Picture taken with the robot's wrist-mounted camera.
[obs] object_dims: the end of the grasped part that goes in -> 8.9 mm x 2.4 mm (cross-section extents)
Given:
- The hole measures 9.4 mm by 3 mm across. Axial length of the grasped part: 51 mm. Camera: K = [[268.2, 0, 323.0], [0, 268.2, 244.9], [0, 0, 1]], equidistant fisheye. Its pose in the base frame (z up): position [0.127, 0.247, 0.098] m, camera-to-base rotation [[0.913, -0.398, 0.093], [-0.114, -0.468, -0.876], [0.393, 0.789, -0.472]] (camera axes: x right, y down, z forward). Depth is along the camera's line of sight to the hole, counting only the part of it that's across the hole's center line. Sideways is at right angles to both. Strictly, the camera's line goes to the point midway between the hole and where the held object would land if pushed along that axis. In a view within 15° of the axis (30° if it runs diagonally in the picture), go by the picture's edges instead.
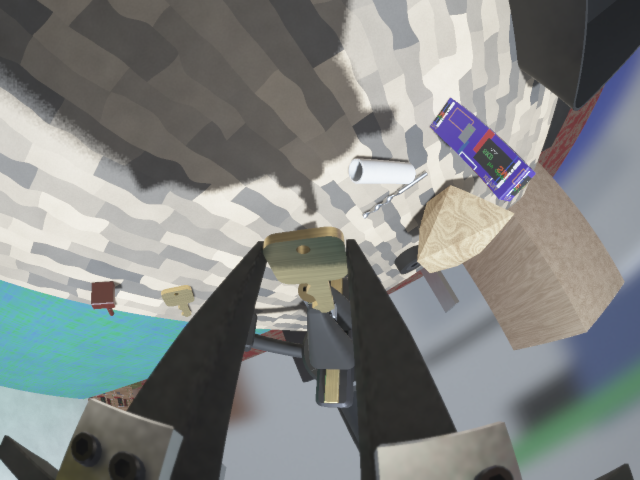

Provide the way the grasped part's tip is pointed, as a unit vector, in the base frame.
[-0.04, -0.99, 0.15]
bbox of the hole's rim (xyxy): [302, 285, 321, 291]
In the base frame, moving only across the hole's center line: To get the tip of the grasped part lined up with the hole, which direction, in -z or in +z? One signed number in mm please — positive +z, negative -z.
-18.2
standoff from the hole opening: 11.3 mm
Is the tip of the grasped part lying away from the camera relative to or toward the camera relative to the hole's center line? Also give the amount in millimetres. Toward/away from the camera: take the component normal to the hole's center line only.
18.4 mm toward
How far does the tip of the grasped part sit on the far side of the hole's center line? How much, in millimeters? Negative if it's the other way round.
-18.4
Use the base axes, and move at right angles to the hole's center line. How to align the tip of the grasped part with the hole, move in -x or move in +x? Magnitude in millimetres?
1.4 mm -x
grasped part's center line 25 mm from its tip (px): [315, 281]
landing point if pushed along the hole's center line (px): [328, 318]
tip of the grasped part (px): [324, 309]
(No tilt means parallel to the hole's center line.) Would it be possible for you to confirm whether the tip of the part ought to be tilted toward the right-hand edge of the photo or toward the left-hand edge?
It ought to be tilted toward the right-hand edge.
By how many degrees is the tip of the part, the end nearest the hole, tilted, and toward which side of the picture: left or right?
2° to the left
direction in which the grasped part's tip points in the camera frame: [0.14, 0.60, 0.79]
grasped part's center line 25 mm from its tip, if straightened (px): [312, 283]
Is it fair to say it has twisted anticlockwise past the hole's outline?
Yes
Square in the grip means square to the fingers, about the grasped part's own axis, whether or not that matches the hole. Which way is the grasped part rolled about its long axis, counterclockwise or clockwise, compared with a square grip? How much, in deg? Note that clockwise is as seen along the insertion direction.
3° counterclockwise
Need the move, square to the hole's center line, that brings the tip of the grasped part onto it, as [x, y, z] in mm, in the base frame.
[-1.4, -2.7, -18.2]
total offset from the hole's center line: 18.5 mm
